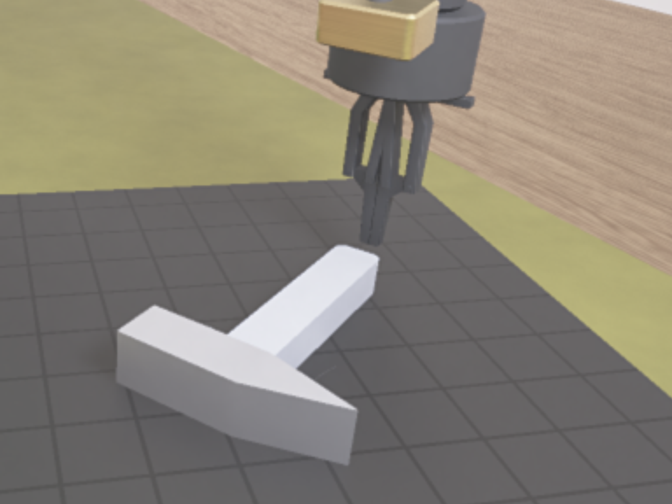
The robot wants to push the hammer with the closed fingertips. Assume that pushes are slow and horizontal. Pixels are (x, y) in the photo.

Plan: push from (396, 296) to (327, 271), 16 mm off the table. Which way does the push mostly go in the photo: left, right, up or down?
left

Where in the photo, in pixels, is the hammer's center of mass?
(222, 373)

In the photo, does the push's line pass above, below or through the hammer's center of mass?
Above it

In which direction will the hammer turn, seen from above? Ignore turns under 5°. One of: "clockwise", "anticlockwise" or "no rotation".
anticlockwise
